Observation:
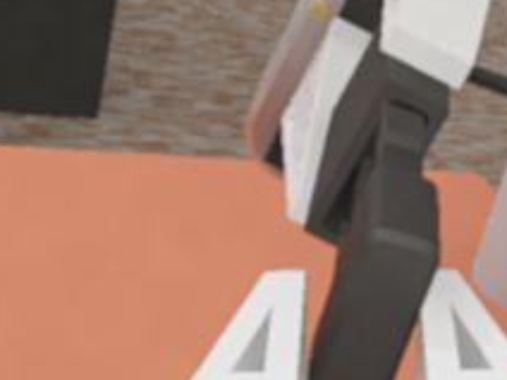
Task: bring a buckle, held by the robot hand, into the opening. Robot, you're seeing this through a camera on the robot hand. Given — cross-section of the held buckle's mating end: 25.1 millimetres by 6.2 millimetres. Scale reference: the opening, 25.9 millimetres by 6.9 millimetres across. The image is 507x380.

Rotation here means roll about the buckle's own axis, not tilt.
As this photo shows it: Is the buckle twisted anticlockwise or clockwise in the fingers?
clockwise
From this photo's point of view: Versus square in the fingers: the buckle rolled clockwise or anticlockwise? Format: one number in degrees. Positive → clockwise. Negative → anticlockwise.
18
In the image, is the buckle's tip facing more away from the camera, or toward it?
away
